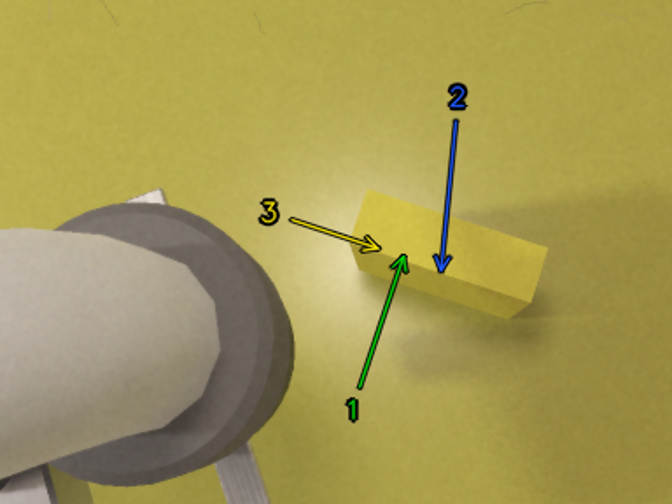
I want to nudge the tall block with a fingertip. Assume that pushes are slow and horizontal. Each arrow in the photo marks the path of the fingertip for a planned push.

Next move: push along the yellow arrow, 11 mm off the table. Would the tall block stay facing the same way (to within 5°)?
Yes.
